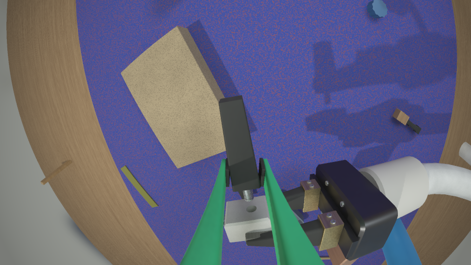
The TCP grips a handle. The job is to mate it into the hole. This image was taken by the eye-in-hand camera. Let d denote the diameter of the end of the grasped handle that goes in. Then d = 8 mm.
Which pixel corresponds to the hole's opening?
(251, 208)
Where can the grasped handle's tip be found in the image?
(249, 198)
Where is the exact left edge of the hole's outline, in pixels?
(246, 209)
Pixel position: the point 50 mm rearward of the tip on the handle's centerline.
(239, 143)
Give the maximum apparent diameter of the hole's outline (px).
11 px
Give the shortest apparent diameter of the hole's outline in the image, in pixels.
7 px
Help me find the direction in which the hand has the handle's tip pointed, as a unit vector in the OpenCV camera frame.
[0.17, 0.92, 0.35]
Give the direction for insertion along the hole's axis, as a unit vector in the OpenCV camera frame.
[0.21, 0.94, 0.28]
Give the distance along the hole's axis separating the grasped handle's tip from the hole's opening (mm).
11.6 mm
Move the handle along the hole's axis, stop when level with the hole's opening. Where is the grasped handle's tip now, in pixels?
(251, 208)
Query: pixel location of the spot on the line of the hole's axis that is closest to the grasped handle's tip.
(249, 198)
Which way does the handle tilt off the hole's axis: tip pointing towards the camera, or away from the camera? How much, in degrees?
away, 4°
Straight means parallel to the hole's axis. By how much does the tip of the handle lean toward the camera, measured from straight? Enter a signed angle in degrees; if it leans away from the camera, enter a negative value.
-4°
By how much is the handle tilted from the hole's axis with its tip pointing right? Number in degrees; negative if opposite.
-2
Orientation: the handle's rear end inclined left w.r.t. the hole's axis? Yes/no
no
